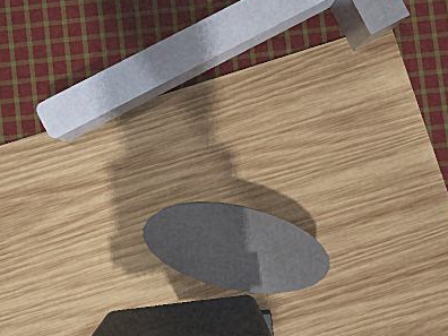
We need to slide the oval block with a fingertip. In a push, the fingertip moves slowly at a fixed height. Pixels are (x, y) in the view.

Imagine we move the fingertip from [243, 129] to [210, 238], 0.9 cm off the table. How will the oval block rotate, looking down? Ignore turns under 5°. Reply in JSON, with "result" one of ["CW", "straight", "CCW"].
{"result": "CCW"}
